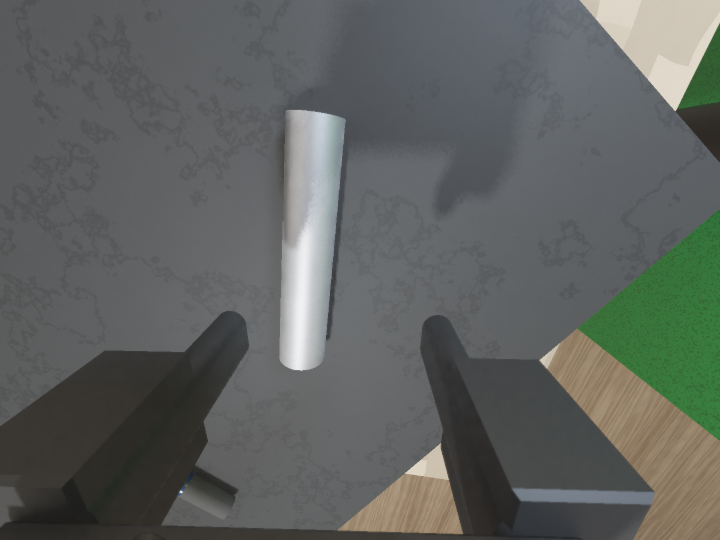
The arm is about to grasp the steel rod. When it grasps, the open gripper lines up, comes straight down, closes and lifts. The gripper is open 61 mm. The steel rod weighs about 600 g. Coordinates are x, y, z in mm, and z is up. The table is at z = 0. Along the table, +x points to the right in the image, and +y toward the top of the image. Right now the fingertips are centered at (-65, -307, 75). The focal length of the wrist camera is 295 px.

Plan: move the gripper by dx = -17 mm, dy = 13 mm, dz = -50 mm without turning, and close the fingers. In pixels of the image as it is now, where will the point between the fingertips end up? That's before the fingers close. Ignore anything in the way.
(310, 255)

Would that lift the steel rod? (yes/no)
no

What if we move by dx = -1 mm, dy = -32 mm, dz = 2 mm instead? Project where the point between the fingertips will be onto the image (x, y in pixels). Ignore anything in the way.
(333, 409)

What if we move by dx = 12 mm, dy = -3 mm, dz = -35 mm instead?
(367, 299)
